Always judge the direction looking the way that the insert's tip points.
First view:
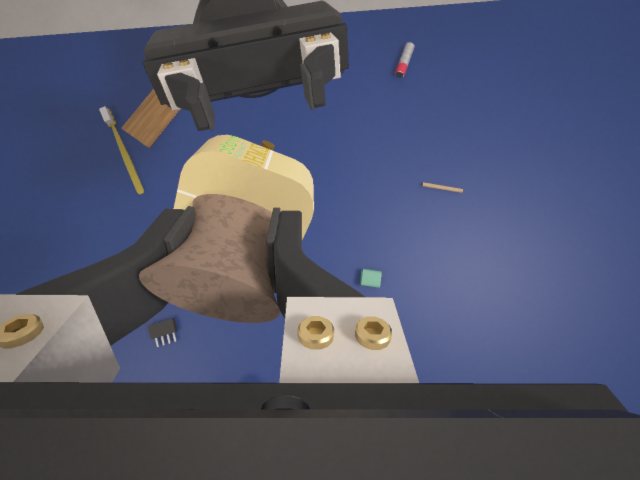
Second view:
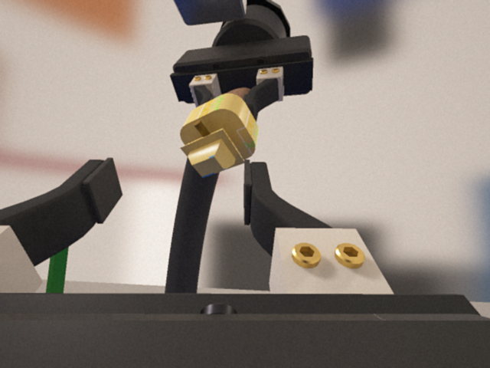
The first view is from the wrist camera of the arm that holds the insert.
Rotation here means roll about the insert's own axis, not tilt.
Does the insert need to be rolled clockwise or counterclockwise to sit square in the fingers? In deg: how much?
counterclockwise, 21°
